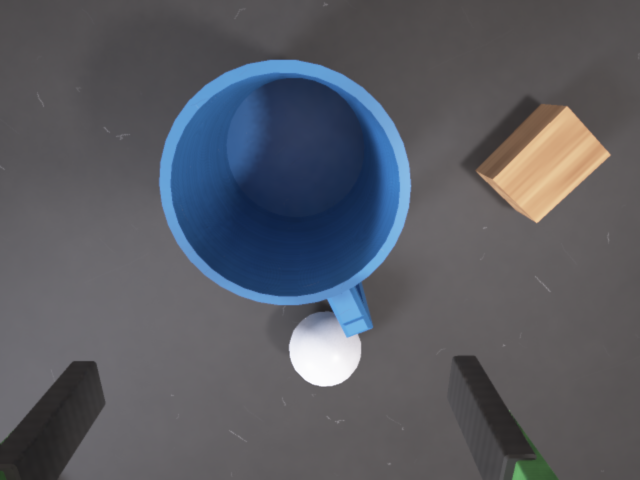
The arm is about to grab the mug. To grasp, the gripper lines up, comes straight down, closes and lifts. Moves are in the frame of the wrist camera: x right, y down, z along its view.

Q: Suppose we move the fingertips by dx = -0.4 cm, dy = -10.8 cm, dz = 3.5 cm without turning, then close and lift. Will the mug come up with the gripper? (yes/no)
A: no

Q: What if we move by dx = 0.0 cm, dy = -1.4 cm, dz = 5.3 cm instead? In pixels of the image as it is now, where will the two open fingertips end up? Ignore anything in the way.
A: [171, 303] and [408, 300]

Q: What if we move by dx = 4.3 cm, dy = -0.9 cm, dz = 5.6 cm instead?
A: [276, 314] and [509, 311]

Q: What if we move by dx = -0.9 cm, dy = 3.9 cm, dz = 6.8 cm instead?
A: [163, 416] and [382, 412]

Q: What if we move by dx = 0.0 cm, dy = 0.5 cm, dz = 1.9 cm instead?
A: [133, 378] and [430, 373]
